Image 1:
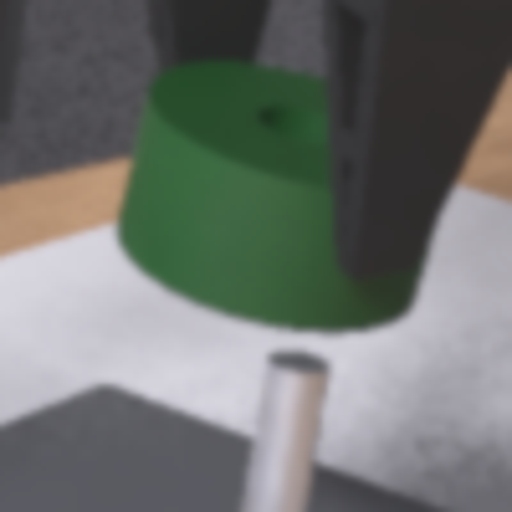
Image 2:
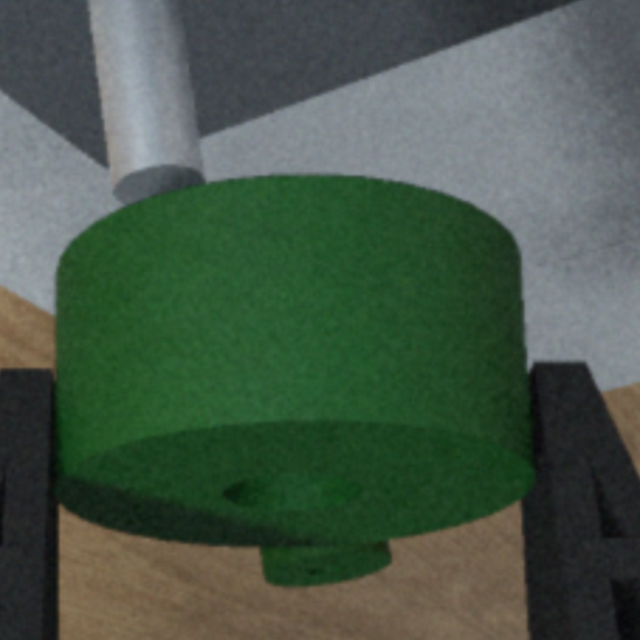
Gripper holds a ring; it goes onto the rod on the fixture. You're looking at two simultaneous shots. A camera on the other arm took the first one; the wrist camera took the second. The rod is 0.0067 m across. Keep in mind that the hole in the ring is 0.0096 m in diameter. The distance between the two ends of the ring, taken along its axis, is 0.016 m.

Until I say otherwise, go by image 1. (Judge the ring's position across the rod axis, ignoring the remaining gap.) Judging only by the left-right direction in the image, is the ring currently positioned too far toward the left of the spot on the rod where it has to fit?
Yes
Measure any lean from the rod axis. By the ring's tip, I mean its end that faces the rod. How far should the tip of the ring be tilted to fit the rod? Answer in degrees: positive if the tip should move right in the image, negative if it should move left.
+5°
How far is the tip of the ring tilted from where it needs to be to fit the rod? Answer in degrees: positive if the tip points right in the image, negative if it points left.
-5°
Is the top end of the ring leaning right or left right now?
Right
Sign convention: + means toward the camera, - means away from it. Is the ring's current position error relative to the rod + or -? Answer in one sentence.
The error is -.
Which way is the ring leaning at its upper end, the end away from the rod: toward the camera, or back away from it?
Toward the camera
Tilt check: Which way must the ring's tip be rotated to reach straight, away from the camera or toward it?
The tip must be rotated 5° toward the camera.
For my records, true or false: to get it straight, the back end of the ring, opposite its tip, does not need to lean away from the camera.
False
